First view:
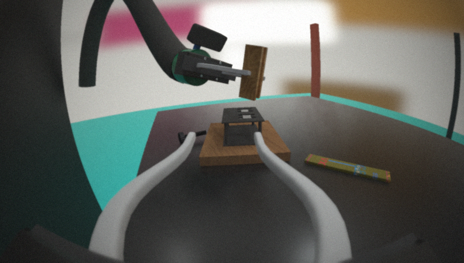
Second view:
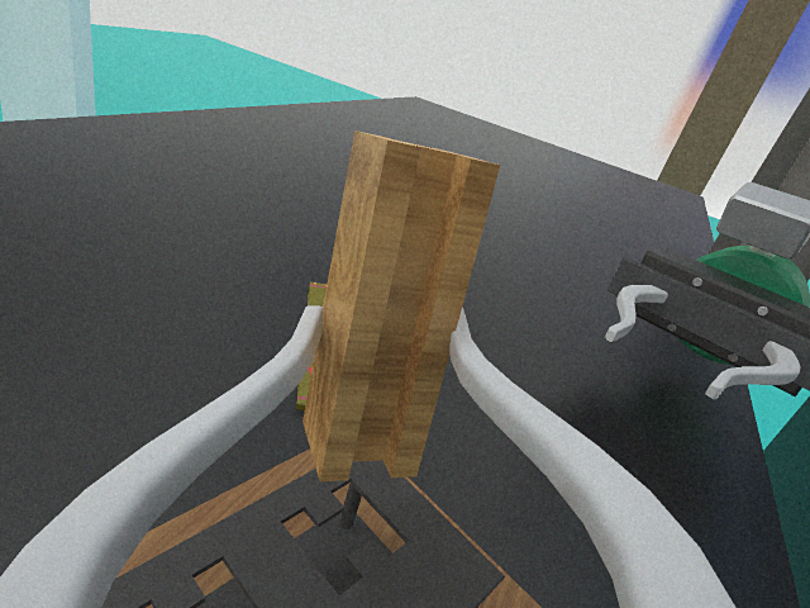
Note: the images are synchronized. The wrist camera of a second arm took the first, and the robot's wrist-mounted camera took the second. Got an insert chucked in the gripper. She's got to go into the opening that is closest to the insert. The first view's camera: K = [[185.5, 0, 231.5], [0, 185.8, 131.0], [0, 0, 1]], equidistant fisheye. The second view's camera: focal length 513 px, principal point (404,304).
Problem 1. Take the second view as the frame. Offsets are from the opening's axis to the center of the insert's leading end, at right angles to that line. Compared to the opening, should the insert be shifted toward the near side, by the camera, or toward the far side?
Toward the near side, 3.2 mm.
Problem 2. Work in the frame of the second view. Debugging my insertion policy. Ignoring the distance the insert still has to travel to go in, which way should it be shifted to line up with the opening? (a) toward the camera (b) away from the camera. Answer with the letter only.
a
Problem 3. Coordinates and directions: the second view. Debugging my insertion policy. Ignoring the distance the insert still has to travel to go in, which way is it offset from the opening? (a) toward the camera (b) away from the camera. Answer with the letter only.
b
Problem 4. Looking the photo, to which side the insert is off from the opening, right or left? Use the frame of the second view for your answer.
Left
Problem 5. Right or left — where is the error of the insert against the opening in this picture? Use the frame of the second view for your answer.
Left
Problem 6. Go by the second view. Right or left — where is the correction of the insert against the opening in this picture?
Right
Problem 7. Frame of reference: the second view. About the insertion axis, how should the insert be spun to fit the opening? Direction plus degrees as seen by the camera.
CCW 28.4°
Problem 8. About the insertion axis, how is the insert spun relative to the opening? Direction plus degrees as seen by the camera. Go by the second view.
CW 28.4°
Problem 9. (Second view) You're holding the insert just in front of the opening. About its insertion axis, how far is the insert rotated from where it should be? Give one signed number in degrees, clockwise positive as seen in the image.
+28.4°
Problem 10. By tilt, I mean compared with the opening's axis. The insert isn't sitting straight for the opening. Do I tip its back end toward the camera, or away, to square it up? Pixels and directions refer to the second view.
Toward
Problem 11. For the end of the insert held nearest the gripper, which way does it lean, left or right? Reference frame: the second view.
left
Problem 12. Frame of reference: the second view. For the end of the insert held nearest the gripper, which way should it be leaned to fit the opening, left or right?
right
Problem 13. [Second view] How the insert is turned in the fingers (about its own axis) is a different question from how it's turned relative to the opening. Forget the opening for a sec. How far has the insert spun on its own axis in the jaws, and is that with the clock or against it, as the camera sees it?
20.0 degrees against the clock
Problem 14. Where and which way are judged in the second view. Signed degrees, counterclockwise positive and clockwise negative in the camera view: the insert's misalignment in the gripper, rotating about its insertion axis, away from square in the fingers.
20.0°
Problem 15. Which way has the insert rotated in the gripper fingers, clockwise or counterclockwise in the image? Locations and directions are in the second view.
Counterclockwise
